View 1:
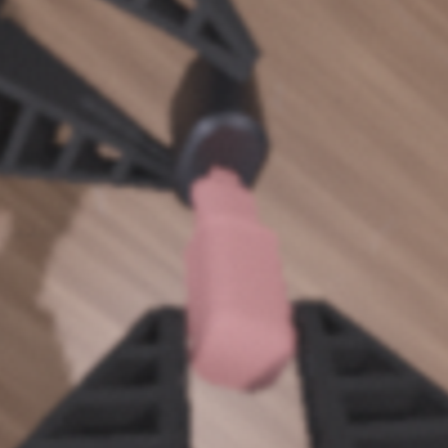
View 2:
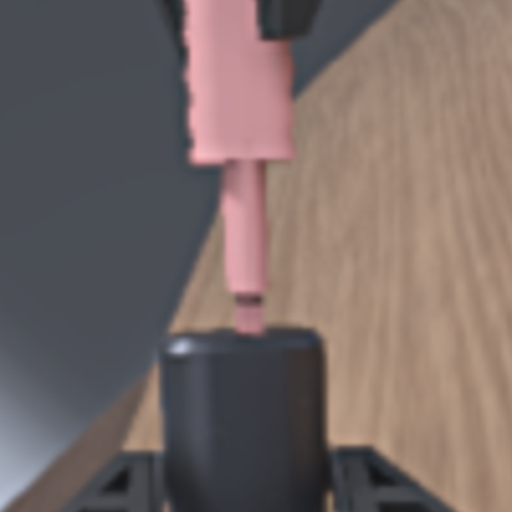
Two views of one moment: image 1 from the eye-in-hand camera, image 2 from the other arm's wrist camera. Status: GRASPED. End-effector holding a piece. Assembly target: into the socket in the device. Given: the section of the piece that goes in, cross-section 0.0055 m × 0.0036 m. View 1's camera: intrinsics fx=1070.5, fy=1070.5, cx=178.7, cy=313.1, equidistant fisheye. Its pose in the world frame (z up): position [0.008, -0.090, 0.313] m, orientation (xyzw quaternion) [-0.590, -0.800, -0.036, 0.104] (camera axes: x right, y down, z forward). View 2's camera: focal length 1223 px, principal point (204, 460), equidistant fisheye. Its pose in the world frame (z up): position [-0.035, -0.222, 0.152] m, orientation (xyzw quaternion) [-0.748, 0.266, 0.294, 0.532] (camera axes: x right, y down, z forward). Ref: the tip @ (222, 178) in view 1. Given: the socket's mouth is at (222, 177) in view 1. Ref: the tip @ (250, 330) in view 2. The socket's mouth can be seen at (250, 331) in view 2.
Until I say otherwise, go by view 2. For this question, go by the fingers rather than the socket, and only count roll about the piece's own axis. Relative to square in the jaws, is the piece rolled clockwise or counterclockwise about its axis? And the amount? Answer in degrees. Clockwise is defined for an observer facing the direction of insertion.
Unclear from this view: probably between 41° clockwise and 2° clockwise. A closer look or another angle would help.

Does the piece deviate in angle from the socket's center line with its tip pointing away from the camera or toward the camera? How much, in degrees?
0°

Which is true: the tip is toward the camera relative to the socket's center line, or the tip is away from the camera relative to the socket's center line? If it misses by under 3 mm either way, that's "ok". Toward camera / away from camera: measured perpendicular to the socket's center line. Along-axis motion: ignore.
ok

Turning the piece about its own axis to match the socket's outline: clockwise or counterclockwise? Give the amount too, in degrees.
Can't tell exactly from this view: somewhere between 4° clockwise and 35° counterclockwise. I'd look again from closer, or from another side.

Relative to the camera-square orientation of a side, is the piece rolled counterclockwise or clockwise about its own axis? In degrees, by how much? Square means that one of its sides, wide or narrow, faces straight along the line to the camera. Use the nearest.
Can't tell exactly from this view: probably between 5° clockwise and 57° counterclockwise. A closer look or another angle would help.

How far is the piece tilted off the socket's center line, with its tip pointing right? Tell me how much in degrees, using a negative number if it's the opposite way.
0
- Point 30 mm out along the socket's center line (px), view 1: (233, 271)
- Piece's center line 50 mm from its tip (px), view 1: (242, 351)
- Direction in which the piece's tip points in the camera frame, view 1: [-0.03, -0.64, 0.77]
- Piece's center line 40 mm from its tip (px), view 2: (238, 47)
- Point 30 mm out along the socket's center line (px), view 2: (240, 118)
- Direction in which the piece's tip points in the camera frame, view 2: [0.04, 0.98, 0.21]
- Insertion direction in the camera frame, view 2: [0.05, 0.98, 0.21]
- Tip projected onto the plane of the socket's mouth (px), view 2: (250, 331)
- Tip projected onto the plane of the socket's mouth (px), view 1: (222, 177)

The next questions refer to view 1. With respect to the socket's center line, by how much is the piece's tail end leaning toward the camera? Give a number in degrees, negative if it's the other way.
0
